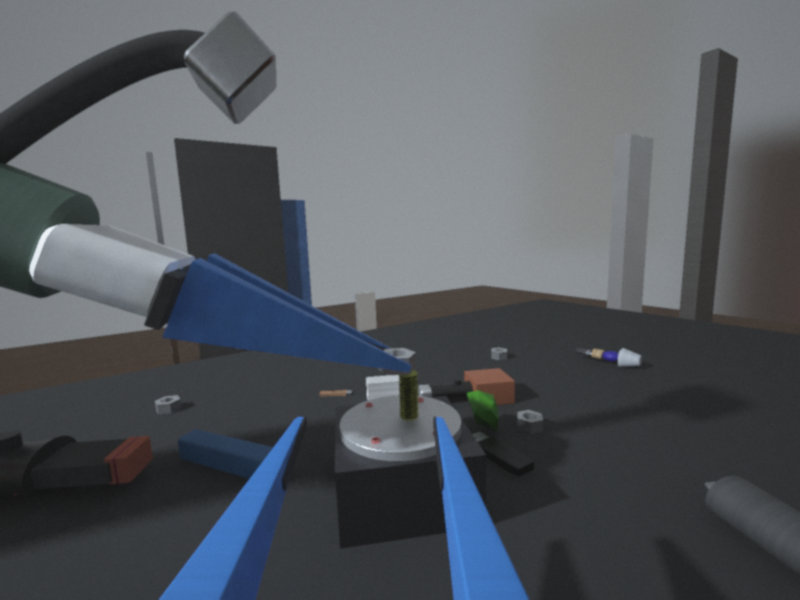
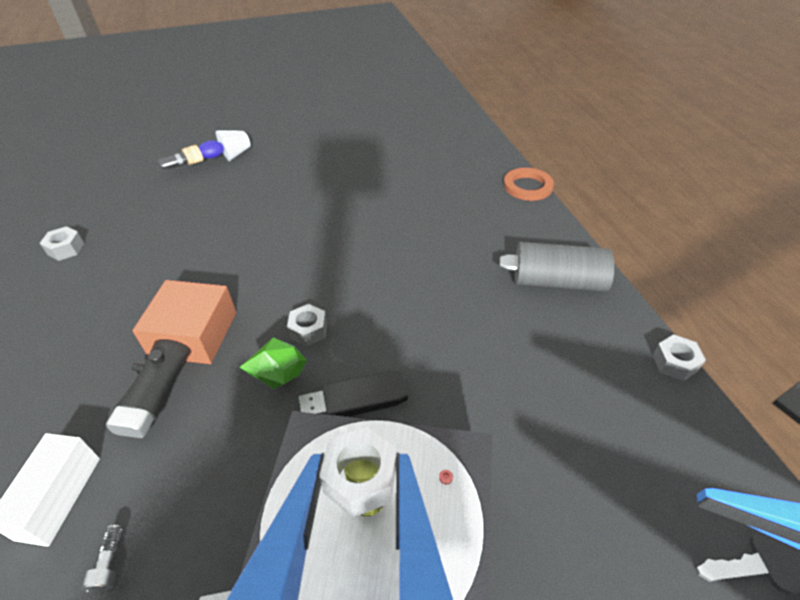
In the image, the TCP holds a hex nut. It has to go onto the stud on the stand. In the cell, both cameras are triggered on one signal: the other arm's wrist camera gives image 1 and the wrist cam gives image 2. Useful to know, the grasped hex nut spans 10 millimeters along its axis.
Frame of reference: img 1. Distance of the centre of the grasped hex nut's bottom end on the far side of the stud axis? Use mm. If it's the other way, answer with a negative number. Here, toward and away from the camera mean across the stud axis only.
-2.1
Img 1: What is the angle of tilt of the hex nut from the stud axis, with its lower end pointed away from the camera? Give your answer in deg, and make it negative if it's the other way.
0
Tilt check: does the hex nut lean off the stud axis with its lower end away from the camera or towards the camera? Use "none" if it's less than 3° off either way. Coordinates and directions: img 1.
none
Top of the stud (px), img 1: (407, 372)
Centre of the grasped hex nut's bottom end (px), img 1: (397, 369)
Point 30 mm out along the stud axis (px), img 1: (406, 324)
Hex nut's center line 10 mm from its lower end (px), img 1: (397, 353)
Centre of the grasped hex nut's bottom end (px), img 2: (360, 479)
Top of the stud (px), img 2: (362, 461)
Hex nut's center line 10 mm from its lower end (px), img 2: (358, 462)
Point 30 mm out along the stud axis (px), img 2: (354, 408)
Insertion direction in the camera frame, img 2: [0.02, 0.69, 0.73]
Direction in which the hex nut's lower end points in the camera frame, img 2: [0.00, 0.71, 0.71]
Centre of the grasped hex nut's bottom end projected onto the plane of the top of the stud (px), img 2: (361, 483)
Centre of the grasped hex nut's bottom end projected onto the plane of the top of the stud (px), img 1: (397, 374)
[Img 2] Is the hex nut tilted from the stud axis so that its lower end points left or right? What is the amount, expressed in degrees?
Left, 1°
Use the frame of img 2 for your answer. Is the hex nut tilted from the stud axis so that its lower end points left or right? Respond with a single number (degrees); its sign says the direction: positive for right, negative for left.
-1
